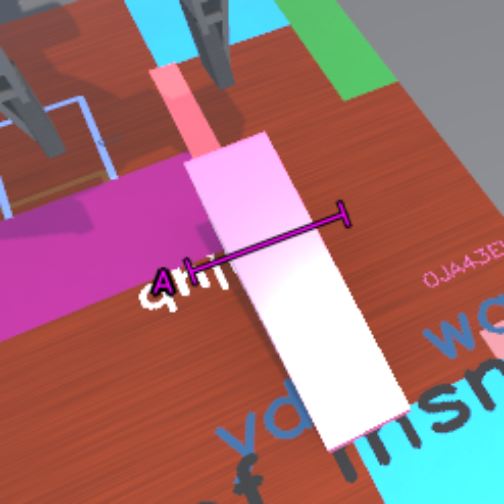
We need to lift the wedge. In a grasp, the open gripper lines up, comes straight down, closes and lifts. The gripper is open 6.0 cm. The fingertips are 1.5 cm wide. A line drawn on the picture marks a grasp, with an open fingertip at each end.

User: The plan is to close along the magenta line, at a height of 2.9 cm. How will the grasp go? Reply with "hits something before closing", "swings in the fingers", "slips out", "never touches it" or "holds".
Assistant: holds
